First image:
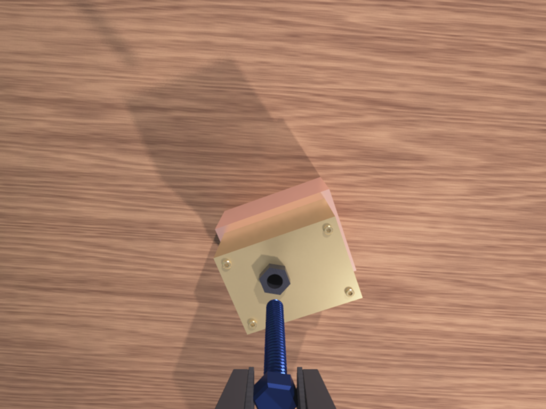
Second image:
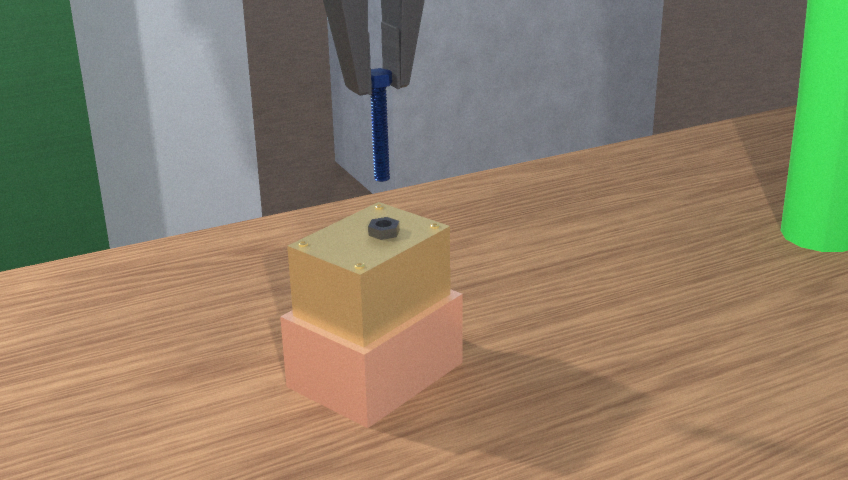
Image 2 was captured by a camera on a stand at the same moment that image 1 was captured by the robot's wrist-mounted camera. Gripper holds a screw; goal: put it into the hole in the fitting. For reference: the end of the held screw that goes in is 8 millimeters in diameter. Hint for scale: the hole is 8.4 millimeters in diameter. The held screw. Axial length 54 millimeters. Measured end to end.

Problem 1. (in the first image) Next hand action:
It's lined up and straight, so push it straight in.
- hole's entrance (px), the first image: (274, 281)
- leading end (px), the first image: (274, 306)
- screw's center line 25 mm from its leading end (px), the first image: (275, 341)
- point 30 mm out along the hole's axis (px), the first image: (274, 313)
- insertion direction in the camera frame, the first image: [0.00, -0.25, 0.97]
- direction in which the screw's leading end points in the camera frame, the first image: [-0.01, -0.26, 0.97]
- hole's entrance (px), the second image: (383, 223)
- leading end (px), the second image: (382, 179)
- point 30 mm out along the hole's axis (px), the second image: (381, 167)
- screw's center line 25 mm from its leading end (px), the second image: (380, 130)
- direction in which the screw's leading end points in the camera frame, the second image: [0.02, 0.90, 0.44]
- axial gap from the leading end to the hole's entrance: 24.2 mm
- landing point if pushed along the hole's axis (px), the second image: (383, 223)
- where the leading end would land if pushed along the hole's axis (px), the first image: (274, 281)
